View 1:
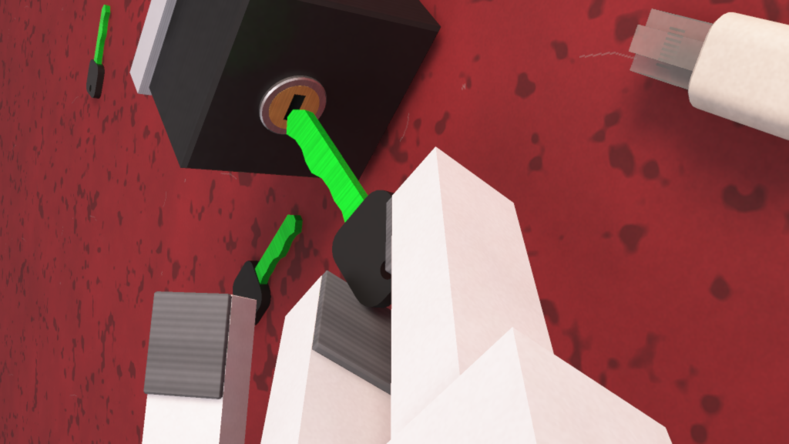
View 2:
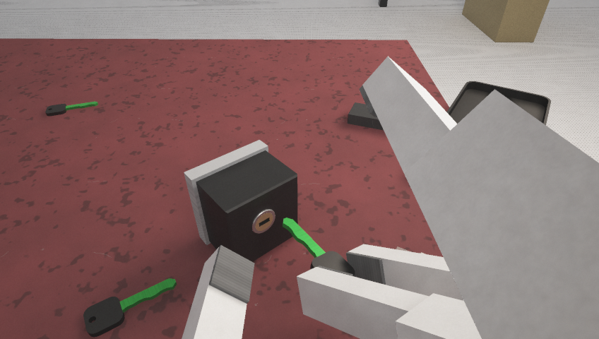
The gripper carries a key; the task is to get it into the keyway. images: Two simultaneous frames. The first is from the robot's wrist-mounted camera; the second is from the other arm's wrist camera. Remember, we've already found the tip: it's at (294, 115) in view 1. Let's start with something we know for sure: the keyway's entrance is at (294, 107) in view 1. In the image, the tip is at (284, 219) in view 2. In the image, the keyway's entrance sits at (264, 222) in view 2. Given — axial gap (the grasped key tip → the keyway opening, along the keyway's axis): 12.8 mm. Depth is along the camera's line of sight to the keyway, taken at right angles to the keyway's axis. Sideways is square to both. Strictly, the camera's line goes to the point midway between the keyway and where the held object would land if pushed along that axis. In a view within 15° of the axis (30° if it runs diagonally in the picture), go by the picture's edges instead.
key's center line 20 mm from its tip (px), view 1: (331, 173)
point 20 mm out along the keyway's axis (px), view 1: (322, 158)
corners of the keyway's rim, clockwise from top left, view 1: (294, 93), (305, 95), (294, 121), (282, 119)
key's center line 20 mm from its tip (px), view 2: (305, 241)
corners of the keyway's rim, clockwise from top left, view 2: (258, 223), (269, 217), (269, 220), (259, 226)
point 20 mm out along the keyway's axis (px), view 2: (284, 240)
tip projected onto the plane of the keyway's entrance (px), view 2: (271, 208)
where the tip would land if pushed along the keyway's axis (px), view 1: (276, 82)
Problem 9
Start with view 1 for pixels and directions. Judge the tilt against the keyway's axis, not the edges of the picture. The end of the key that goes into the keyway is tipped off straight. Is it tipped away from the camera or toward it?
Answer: toward
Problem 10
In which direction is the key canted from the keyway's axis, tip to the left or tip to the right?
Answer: left
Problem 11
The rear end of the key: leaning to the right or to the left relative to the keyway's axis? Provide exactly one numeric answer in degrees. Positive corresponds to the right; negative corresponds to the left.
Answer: 3
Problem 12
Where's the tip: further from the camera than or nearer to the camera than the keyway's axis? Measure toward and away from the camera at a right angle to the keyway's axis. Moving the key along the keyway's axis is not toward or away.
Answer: nearer
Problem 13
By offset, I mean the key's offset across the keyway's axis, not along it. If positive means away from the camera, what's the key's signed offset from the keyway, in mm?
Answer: -9.9 mm
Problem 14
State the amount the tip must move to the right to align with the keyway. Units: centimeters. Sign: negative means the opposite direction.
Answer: 0.09
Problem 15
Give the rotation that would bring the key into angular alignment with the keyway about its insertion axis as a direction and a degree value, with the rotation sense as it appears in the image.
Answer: anticlockwise 14 deg
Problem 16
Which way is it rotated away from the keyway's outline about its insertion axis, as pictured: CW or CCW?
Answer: CW
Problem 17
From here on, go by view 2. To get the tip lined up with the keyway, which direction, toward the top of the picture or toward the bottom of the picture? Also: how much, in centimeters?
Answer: down, 0.93 cm
